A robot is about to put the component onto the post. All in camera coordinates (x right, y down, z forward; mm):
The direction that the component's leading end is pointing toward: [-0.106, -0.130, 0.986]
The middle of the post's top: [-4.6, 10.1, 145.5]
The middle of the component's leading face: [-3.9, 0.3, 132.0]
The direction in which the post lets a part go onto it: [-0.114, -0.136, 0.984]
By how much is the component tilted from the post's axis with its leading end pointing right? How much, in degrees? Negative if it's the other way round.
0

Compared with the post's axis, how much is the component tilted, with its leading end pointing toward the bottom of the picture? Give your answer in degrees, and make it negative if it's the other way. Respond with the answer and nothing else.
0

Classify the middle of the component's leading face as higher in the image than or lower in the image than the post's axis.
higher

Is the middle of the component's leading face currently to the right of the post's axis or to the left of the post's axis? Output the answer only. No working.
left
